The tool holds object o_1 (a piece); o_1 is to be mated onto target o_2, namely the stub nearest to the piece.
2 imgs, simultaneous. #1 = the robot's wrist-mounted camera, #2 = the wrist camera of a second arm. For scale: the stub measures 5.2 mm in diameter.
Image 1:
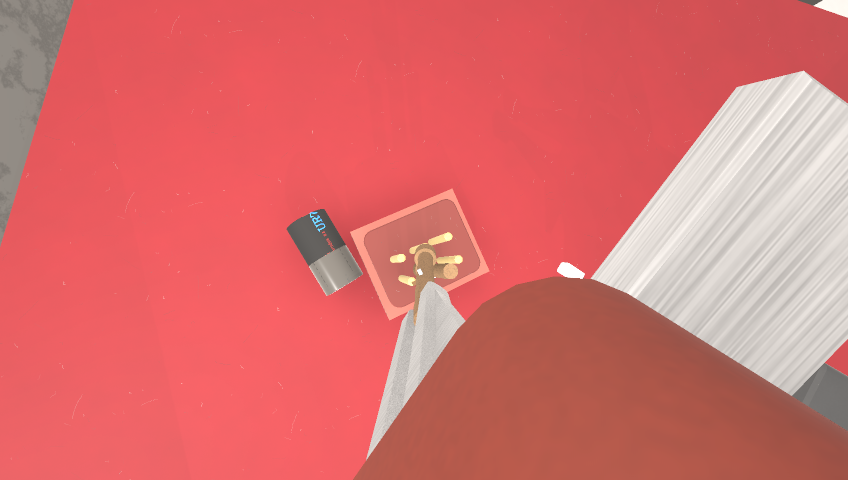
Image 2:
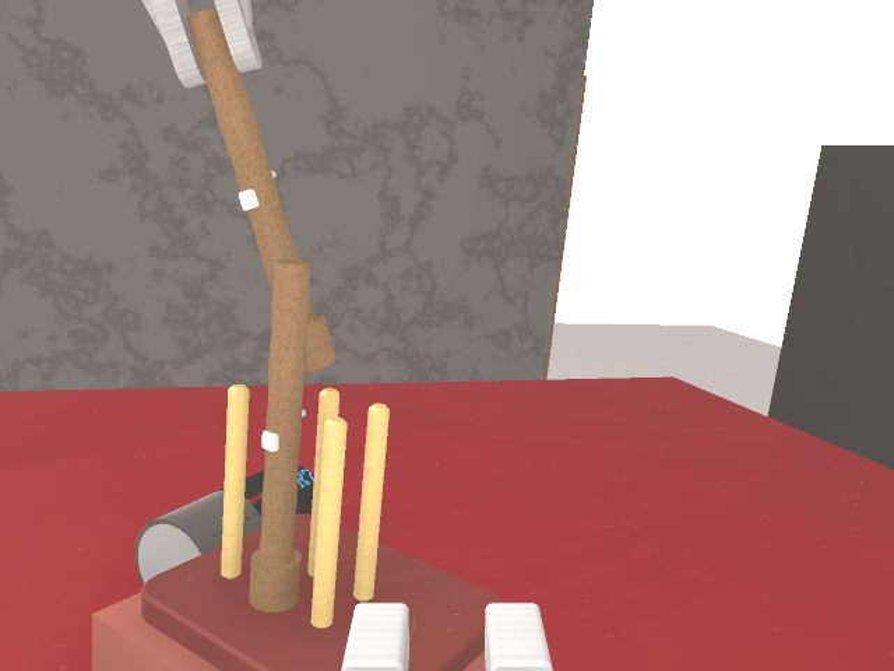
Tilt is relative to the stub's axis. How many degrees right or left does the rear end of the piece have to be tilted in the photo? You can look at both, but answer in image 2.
20° right.

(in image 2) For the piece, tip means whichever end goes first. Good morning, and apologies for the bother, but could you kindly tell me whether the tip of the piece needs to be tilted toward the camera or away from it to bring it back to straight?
Away

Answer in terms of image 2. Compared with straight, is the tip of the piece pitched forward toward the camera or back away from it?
The tip is pitched forward toward the camera.

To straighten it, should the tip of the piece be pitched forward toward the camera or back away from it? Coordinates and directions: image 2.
The tip should be pitched back away from the camera.

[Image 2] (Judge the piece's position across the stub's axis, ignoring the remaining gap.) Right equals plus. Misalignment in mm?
-4.4 mm
